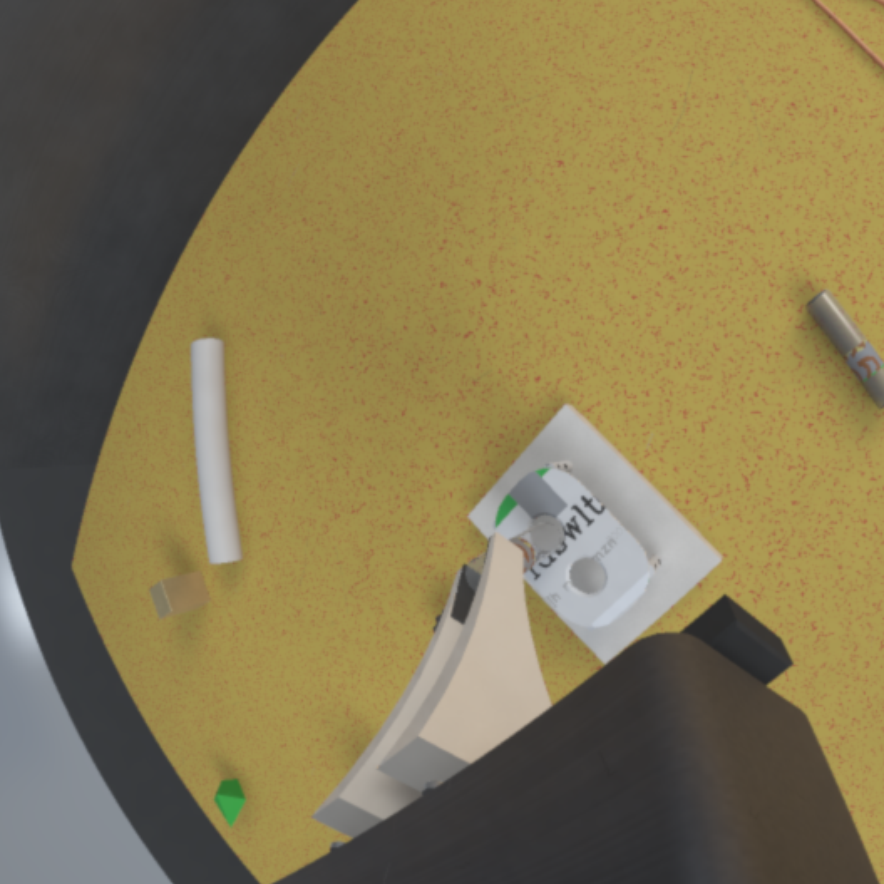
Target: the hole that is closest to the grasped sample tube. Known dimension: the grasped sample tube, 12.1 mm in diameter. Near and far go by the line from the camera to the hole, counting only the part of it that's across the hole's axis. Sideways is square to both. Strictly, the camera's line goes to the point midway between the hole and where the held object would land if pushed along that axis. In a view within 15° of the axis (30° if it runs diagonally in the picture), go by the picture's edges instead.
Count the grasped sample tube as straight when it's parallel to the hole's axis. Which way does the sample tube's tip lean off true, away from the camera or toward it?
Toward

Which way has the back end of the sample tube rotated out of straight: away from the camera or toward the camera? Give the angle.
Away from the camera, 3°

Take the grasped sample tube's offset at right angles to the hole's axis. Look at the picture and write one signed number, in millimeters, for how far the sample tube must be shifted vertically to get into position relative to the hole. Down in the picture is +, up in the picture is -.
-1.2 mm

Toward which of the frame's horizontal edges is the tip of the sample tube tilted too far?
Toward the top edge

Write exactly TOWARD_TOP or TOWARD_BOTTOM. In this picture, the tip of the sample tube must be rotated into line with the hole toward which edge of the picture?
TOWARD_BOTTOM

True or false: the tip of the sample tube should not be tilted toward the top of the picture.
True

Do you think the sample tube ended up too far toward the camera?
Yes

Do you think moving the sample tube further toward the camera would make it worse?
Yes

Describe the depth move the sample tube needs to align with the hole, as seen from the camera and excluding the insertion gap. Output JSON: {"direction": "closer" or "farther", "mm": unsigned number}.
{"direction": "farther", "mm": 1.2}
